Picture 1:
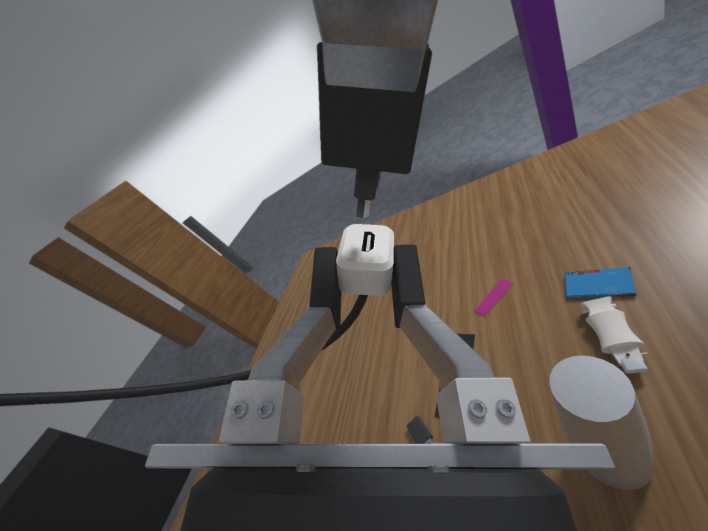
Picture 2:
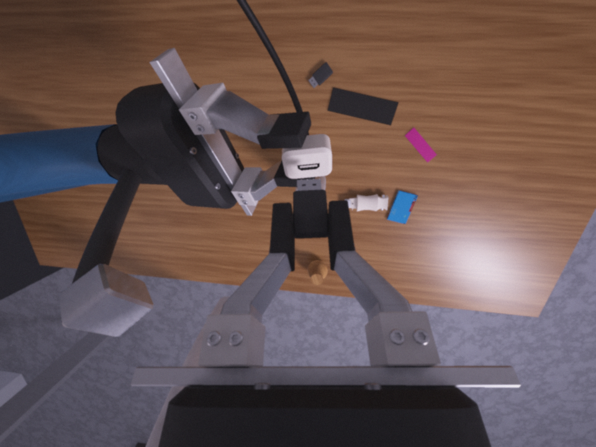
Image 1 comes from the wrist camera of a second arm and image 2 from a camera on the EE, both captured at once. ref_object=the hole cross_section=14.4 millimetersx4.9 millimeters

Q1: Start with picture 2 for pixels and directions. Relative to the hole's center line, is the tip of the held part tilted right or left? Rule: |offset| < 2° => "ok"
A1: ok

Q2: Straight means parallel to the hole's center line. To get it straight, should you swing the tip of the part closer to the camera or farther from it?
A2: farther

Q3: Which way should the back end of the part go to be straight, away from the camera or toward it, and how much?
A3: Toward the camera, 6 degrees.

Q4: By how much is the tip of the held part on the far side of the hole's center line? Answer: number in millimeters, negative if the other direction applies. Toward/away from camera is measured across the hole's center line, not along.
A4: -2

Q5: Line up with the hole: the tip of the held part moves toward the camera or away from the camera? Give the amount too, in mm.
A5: 2 mm away
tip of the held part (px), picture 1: [364, 209]
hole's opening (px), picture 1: [368, 241]
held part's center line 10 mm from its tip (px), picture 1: [367, 185]
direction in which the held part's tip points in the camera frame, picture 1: [-0.09, 0.74, 0.67]
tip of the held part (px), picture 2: [309, 181]
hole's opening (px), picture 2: [308, 167]
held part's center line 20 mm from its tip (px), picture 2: [310, 209]
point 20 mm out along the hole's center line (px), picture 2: [309, 189]
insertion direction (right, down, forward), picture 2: [0.00, -0.81, 0.58]
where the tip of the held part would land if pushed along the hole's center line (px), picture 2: [308, 164]
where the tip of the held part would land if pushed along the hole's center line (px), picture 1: [364, 240]

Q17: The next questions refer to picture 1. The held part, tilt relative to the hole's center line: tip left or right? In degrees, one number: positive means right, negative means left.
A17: -6

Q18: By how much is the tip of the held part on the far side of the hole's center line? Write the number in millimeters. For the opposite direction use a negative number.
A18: 0
